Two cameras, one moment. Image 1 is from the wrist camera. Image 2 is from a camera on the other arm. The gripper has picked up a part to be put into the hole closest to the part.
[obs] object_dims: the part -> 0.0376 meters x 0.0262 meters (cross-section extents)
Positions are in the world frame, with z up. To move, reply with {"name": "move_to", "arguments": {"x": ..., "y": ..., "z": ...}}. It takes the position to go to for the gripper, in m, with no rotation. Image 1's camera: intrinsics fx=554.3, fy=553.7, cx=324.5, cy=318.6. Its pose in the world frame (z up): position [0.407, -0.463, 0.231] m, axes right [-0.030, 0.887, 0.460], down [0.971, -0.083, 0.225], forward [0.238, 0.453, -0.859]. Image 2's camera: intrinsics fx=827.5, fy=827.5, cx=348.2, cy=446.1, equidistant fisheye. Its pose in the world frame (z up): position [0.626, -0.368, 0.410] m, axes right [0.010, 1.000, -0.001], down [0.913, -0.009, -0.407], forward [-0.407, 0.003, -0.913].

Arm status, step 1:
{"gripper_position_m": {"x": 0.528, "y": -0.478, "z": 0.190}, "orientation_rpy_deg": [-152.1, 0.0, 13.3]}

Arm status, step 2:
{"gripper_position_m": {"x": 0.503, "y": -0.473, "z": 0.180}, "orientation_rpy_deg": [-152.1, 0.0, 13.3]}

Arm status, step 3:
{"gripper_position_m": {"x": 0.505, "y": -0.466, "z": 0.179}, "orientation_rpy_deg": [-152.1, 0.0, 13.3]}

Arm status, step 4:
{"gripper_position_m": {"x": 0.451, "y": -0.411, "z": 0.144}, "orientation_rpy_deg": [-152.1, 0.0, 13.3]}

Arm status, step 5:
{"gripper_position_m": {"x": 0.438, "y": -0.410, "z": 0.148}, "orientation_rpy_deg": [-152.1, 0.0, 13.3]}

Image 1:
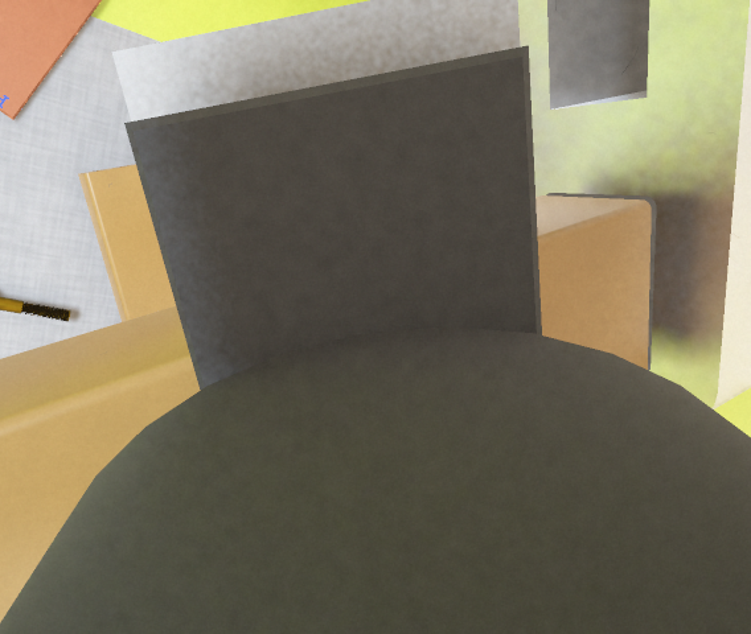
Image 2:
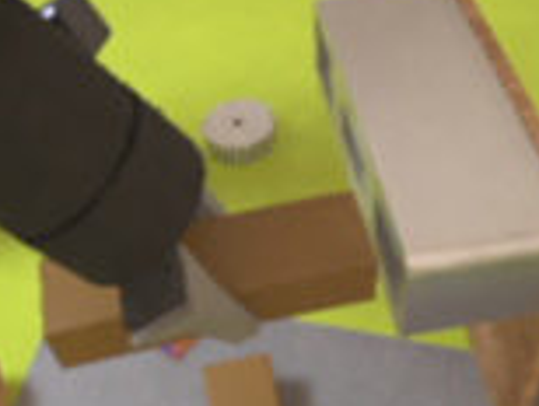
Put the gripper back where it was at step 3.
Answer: {"name": "move_to", "arguments": {"x": 0.505, "y": -0.466, "z": 0.179}}
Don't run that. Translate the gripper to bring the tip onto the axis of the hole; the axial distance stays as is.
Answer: {"name": "move_to", "arguments": {"x": 0.440, "y": -0.410, "z": 0.143}}
